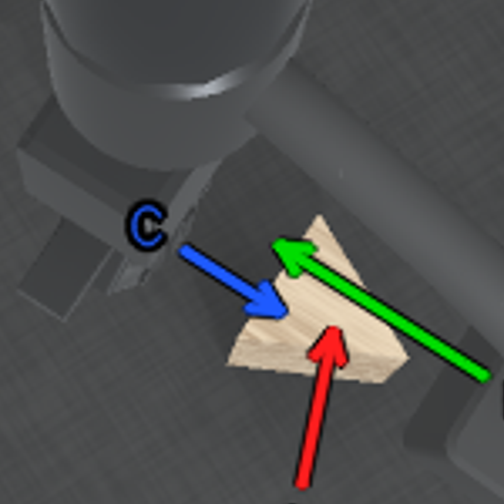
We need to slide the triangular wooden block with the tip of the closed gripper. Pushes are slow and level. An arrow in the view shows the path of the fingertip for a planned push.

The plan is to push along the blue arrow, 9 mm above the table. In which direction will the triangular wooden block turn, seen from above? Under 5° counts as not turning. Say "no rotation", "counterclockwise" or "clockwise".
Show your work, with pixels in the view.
The push goes from (185, 250) to (279, 311).
In the view, it goes mostly right.
The center of mass is at (311, 318). Projected to the push's height, it's at (306, 327).
The push's line passes through the center of mass.
Pushing right, through the center of mass, slides it with almost no turn.
Answer: no rotation
